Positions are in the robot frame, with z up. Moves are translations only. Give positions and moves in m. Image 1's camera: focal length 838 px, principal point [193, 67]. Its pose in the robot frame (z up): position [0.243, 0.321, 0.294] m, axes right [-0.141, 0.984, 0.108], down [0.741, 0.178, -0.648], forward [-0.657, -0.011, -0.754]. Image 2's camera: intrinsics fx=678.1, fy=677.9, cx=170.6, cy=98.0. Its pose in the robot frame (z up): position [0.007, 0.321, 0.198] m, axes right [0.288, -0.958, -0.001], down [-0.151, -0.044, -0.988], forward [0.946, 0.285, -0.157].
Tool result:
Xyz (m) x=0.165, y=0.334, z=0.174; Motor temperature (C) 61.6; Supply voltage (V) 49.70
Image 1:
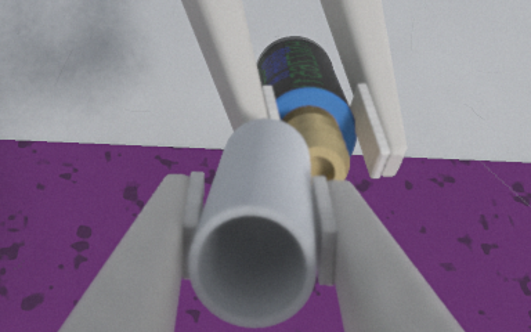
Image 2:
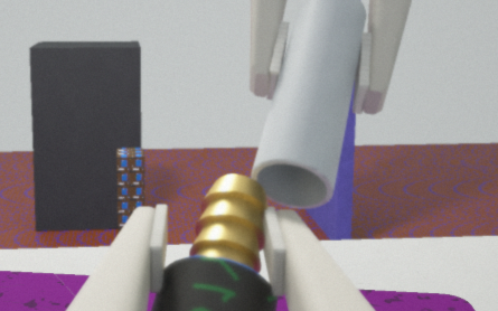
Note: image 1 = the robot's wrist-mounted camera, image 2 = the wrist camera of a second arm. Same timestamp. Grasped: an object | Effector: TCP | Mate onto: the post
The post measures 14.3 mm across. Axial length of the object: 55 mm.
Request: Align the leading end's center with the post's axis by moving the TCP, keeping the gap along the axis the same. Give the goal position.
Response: x=0.166, y=0.345, z=0.173
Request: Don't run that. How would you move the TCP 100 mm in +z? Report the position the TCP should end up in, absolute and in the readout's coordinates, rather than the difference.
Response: x=0.165, y=0.334, z=0.274
